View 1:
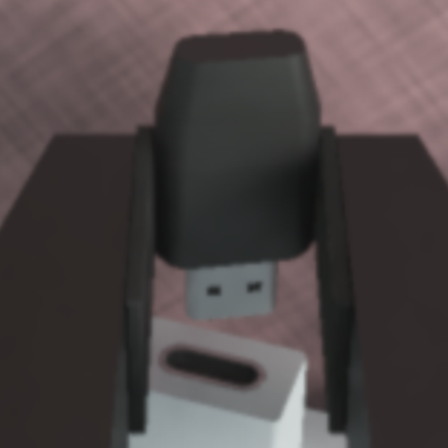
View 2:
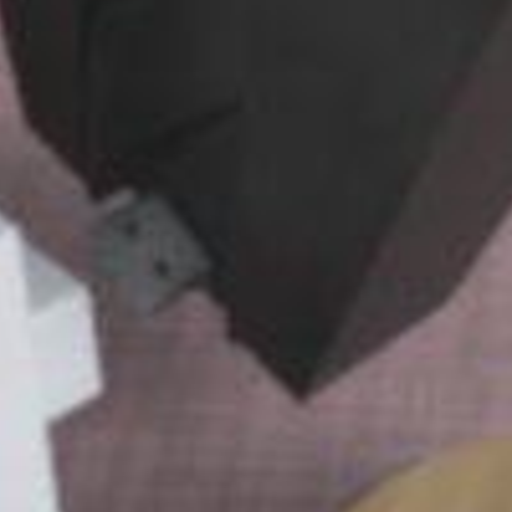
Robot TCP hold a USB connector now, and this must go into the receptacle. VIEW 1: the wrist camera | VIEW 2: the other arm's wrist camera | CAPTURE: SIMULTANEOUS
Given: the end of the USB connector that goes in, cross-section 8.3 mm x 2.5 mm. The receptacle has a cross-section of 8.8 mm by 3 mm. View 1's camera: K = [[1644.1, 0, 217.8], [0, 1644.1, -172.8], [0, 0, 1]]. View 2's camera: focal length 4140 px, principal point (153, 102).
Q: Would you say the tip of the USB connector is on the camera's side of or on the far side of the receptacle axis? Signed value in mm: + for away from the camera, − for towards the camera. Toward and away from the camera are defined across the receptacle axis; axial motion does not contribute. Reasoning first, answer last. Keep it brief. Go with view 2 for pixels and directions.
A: View 2: tip at (105, 278), receptacle at (28, 293)
View 1: tip at (230, 310), receptacle at (212, 367)
Let g be the gap along the axis, d the offset away from view 2's camera, and s the offset downward in view 2
s ≈ 1.7 mm
In view 2 it looks 5.3 mm out along the axis: 0.91 g - 0.41 d = 5.3
In view 1 it looks 4.9 mm out along the axis: 0.76 g + 0.56 d + 0.33 s = 4.9
Solving: g = 5.8 mm, d = -0.1 mm
Answer: -0.1

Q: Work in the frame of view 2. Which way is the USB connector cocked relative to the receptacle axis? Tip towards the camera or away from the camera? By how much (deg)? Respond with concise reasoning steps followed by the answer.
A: Tip at (105, 278)
10 mm back along its center line: (215, 217)
If it were straight, that would be at (215, 217)
The difference has a component of 0.0 px away from the camera
At about 6.36 px/mm, that's 0.0 / 6.36 = 0.0 mm
Its rear end leans asin(0.0 / 10) = 0° that way
Answer: 0°

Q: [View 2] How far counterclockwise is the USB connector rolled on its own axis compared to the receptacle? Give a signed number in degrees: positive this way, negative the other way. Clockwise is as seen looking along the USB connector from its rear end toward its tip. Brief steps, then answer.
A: Across its tip, its midline runs from (72, 234) to (139, 322)
Matched to the receptacle, that would run from (71, 253) to (141, 303)
So it's rolled about 28° counterclockwise
Answer: 28

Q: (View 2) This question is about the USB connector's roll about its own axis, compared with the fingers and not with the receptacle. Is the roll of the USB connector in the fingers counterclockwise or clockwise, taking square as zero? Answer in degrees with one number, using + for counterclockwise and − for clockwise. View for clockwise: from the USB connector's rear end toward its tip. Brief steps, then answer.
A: Across its tip, its midline runs from (72, 234) to (139, 322)
Square in the fingers, that would run from (71, 240) to (141, 316)
So it's rolled about 10° counterclockwise
Answer: 10
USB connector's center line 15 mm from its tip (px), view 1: (235, 169)
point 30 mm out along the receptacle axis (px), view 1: (221, 81)
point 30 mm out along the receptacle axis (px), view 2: (353, 114)
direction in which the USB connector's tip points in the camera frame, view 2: [-0.78, 0.42, -0.46]
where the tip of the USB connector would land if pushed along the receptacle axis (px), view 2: (40, 314)
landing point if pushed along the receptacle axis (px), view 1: (228, 362)
